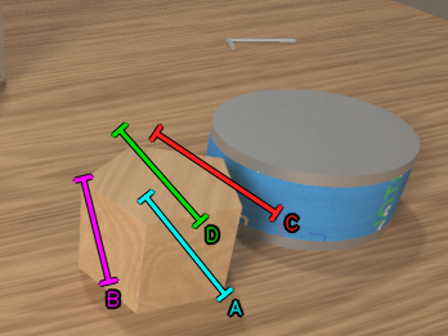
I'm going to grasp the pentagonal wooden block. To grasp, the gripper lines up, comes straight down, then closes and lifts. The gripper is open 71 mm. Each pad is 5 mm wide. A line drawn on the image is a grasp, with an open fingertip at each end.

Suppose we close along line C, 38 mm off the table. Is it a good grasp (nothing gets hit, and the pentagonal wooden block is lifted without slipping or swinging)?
No
